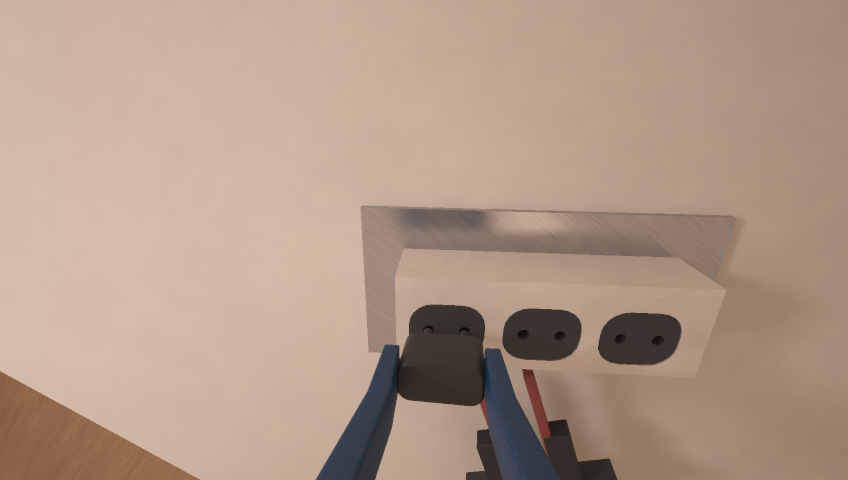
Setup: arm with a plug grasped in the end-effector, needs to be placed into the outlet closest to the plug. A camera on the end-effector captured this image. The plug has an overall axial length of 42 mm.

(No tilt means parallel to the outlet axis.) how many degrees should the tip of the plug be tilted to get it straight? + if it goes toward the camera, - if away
+4°

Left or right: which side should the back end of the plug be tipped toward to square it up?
Right
